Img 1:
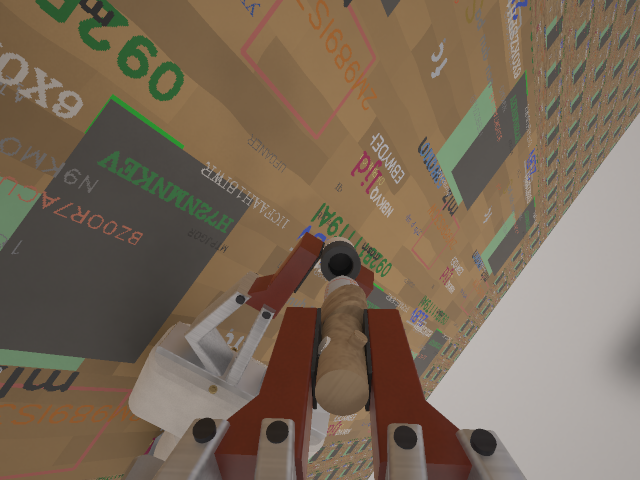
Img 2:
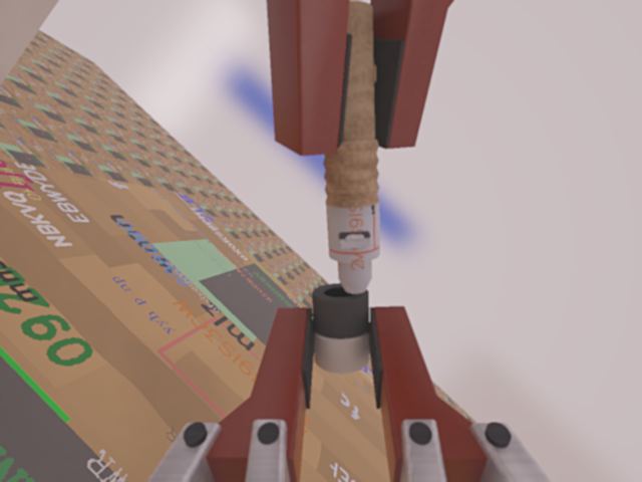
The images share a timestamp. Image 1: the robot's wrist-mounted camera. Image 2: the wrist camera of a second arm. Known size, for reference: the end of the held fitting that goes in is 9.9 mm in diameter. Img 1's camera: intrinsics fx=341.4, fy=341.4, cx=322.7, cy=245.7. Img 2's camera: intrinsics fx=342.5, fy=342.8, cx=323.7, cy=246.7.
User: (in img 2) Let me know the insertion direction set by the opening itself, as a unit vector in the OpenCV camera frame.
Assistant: [0.03, 0.98, 0.20]
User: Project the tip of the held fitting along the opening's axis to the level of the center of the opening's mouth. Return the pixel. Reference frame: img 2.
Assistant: [355, 297]
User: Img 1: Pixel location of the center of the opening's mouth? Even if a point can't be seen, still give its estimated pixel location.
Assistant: [340, 265]
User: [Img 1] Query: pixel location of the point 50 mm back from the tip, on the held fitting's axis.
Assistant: [342, 345]
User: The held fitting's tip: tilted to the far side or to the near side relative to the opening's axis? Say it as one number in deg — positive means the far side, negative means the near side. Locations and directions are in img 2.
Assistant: 5
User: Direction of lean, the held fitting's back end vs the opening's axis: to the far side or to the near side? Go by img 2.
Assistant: near side
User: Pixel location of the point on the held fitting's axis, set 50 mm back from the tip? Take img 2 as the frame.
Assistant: [348, 107]
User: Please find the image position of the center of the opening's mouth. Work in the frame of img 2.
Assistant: [340, 291]
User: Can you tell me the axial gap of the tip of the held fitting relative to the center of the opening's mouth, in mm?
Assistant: 2.6 mm
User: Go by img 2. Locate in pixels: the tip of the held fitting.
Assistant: [355, 289]
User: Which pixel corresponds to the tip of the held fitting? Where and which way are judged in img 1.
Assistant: [342, 283]
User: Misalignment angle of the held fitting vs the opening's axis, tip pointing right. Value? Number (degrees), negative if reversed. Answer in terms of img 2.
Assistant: 1
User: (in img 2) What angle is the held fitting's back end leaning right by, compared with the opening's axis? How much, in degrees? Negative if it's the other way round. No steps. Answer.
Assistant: -1
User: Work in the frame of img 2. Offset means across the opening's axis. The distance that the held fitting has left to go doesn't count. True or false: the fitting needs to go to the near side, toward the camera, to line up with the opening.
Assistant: False
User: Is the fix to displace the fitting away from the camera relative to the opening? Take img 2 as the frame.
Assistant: Yes
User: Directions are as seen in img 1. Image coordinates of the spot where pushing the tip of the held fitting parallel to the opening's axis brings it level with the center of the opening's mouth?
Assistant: [342, 281]
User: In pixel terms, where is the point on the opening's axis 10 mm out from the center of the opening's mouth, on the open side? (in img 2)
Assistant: [339, 260]
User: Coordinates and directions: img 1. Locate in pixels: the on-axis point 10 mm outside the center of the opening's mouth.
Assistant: [342, 271]
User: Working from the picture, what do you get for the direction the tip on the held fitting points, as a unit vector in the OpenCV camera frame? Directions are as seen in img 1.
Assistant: [0.06, -0.26, 0.96]
